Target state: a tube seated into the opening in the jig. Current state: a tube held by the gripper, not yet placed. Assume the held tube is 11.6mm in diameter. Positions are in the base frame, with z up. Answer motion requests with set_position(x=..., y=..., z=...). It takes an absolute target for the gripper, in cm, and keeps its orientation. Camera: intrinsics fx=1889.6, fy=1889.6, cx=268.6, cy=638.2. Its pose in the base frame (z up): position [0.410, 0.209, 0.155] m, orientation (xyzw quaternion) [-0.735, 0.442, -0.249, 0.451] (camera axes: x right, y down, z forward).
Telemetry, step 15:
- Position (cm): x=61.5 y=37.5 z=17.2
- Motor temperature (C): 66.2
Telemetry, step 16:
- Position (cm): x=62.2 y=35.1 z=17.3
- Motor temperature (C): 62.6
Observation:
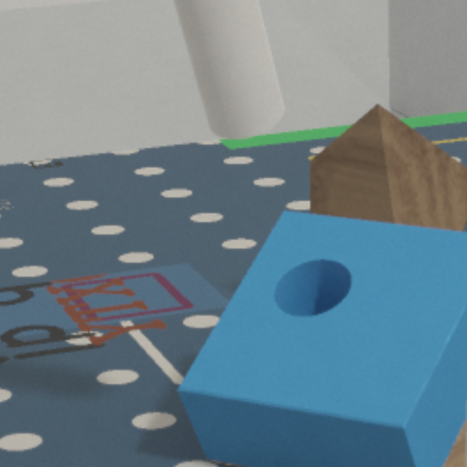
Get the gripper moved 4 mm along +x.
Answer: set_position(x=62.6, y=35.1, z=17.3)

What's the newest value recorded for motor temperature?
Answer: 62.6 C
